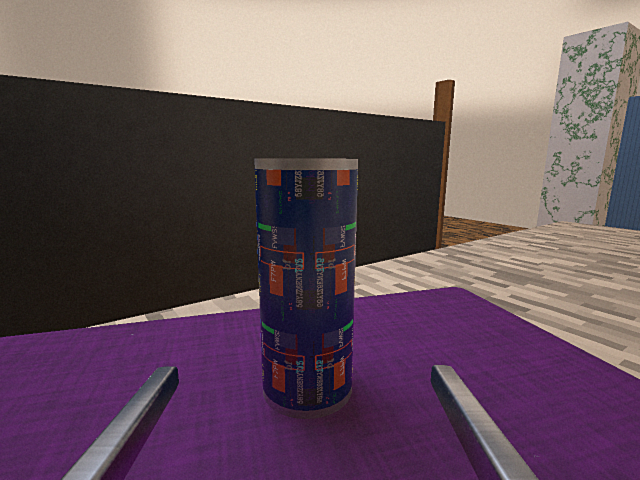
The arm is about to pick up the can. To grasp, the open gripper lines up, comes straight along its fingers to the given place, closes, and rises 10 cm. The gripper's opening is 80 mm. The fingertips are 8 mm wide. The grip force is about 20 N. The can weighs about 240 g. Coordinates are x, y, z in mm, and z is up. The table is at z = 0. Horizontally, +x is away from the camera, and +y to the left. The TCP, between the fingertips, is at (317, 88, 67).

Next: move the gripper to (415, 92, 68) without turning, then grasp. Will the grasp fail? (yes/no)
no

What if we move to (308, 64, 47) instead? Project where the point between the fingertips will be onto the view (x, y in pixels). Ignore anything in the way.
(383, 449)

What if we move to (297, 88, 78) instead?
(302, 381)

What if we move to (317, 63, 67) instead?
(384, 375)

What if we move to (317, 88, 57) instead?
(305, 401)

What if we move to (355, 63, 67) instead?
(368, 321)

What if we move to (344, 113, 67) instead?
(244, 333)

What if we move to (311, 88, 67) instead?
(304, 385)
